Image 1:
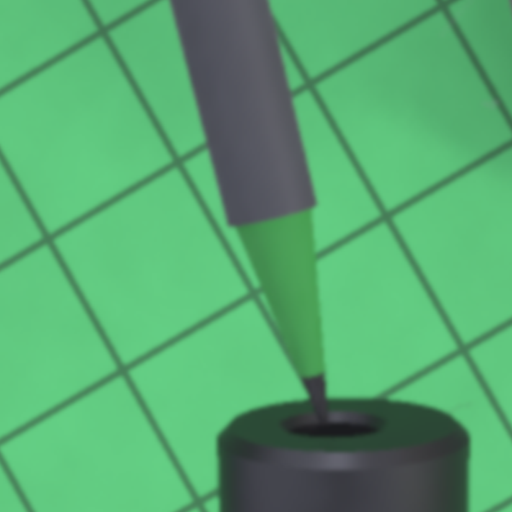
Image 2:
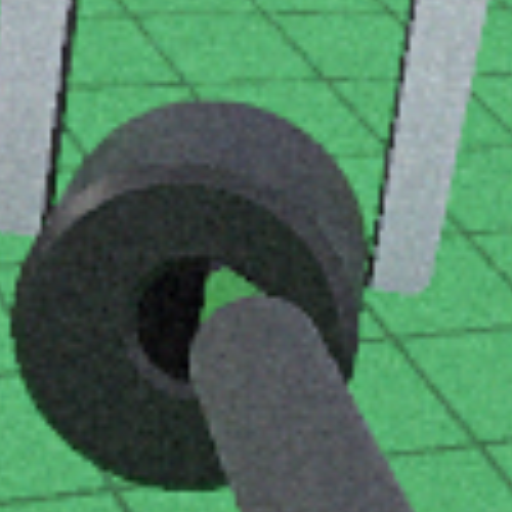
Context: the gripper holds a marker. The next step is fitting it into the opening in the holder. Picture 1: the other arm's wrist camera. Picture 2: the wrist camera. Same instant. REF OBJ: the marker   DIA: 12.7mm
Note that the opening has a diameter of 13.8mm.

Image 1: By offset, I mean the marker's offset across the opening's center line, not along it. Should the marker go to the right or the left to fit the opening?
It should go to the right.
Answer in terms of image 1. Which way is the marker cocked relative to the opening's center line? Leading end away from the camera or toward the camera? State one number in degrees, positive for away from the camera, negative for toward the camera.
1.5
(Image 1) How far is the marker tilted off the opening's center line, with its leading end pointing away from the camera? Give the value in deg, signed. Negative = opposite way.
1.5
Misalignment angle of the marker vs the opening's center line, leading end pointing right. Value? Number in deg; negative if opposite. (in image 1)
13.0
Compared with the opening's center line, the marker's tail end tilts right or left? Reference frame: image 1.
left
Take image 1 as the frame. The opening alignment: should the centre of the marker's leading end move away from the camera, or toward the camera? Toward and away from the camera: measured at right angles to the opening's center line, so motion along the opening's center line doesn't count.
away
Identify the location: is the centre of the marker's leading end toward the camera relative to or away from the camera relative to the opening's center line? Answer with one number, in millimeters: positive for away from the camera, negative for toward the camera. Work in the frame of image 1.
-8
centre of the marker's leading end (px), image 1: [324, 423]
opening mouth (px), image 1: [333, 424]
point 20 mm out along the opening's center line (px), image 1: [332, 291]
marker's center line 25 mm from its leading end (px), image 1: [282, 252]
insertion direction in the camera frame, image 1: [0.00, 0.98, 0.20]
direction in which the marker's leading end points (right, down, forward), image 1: [0.22, 0.95, 0.23]
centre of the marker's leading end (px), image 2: [214, 265]
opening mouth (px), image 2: [197, 329]
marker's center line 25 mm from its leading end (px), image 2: [248, 341]
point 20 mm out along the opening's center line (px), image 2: [176, 393]
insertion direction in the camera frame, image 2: [0.02, -0.27, 0.96]
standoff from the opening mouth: 2 mm
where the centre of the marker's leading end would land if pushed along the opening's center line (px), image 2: [216, 259]
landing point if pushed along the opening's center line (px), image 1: [324, 437]
